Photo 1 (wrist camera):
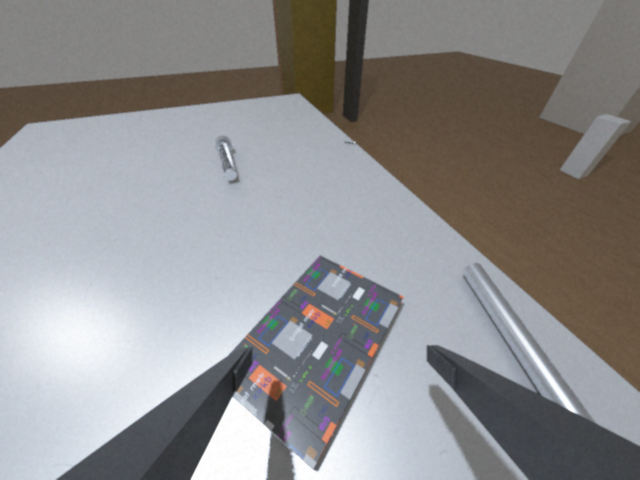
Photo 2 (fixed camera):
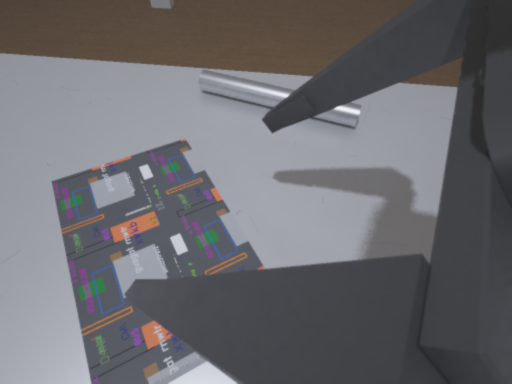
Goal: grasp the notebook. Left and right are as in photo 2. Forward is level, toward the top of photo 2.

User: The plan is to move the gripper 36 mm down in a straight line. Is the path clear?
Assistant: Yes.
